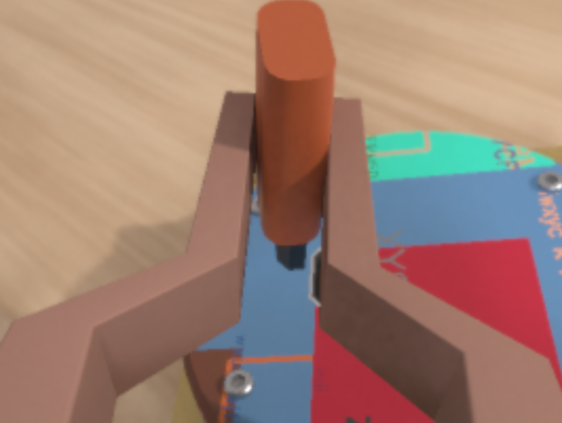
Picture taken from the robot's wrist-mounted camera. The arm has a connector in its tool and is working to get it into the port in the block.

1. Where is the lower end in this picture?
(286, 235)
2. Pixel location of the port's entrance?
(326, 275)
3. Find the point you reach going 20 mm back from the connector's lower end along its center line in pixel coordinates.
(289, 163)
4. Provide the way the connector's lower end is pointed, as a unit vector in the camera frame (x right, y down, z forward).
[-0.01, 0.69, 0.72]
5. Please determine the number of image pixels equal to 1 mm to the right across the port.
5.1
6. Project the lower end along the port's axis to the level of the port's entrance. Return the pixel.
(306, 312)
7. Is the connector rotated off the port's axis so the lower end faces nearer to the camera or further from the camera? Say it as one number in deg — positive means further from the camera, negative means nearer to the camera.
13
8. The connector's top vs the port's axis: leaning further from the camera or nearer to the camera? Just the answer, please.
nearer
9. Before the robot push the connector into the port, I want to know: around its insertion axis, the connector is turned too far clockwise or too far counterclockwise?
Too far counterclockwise
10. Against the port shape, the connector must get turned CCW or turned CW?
CW
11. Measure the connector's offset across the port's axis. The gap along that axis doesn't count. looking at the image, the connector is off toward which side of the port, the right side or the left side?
the left side
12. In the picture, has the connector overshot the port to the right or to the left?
It has overshot to the left.
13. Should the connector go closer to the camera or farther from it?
Farther
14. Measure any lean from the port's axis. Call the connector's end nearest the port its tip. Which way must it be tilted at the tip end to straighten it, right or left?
right
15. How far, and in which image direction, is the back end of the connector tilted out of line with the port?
10° to the right
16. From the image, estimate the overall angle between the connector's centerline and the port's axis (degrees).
16
